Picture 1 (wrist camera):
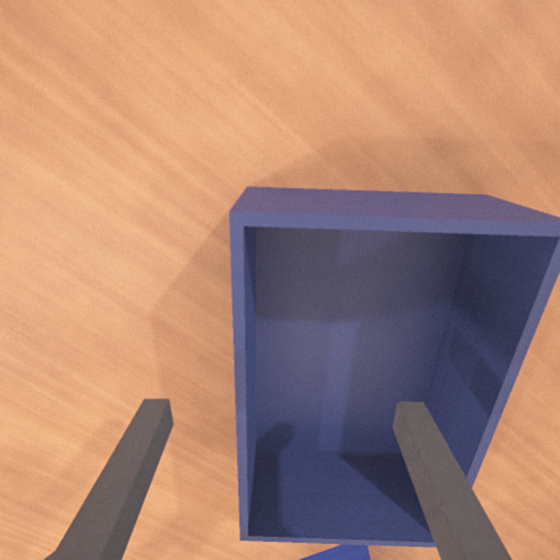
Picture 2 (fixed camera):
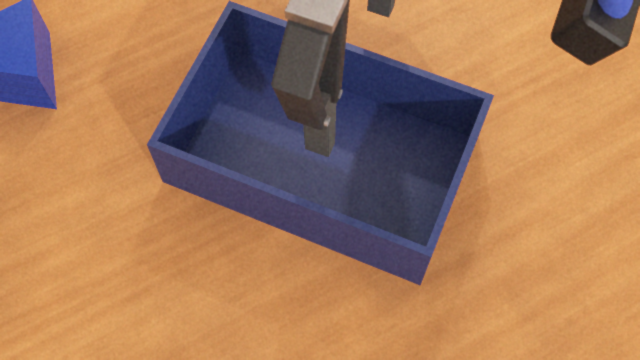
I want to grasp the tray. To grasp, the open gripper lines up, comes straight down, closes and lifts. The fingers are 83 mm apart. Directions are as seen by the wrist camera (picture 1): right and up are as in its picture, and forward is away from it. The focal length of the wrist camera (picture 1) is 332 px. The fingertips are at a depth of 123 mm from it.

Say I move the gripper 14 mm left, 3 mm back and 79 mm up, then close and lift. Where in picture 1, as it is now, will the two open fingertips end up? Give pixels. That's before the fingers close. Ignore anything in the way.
(129, 198) and (357, 199)

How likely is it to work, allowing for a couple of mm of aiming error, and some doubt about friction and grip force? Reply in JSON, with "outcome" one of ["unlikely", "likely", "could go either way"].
{"outcome": "unlikely"}

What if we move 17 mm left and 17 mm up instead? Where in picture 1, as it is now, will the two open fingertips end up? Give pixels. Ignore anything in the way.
(125, 366) and (347, 369)
